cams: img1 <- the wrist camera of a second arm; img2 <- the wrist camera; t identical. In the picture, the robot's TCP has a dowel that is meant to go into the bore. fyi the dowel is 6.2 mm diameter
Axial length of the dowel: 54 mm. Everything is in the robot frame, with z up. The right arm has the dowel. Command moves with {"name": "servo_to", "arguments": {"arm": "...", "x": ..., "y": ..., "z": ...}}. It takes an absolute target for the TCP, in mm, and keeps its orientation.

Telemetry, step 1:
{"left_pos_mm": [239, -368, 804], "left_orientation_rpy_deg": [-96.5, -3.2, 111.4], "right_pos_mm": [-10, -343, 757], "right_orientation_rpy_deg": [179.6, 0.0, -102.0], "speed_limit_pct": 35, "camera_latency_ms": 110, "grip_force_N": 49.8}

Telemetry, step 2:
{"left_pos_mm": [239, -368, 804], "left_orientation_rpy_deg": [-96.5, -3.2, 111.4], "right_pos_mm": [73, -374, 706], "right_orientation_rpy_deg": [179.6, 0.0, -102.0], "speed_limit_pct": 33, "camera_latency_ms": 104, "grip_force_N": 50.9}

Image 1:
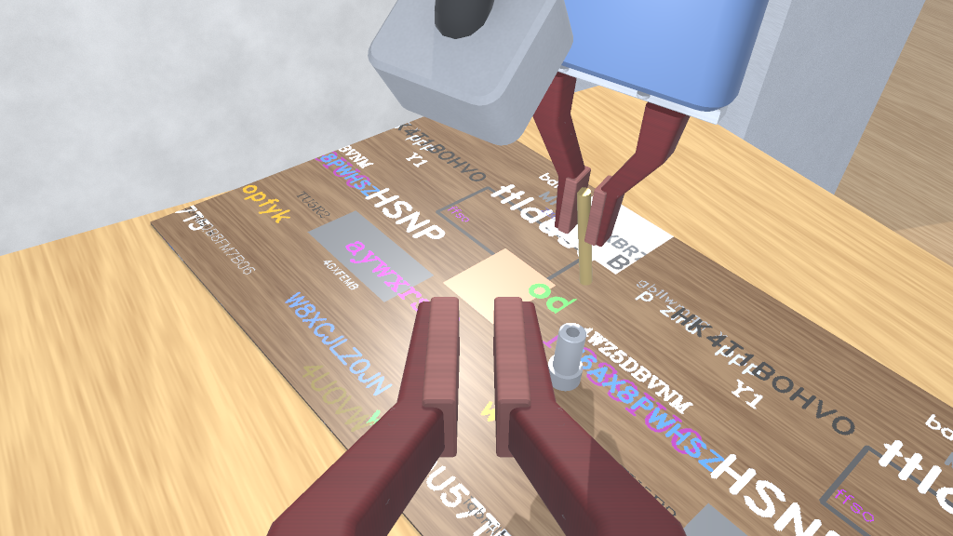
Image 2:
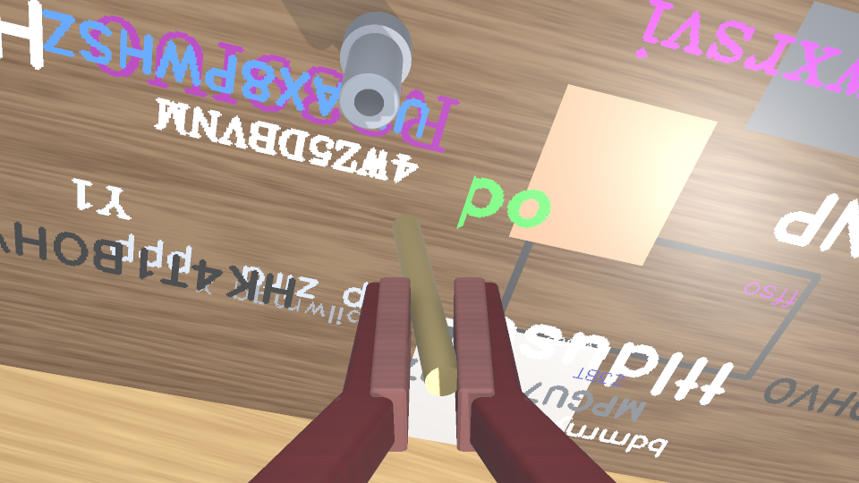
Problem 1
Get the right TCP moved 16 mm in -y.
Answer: {"name": "servo_to", "arguments": {"arm": "right", "x": 73, "y": -390, "z": 706}}

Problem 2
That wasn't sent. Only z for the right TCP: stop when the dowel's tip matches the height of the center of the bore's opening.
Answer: {"name": "servo_to", "arguments": {"arm": "right", "x": 73, "y": -374, "z": 696}}
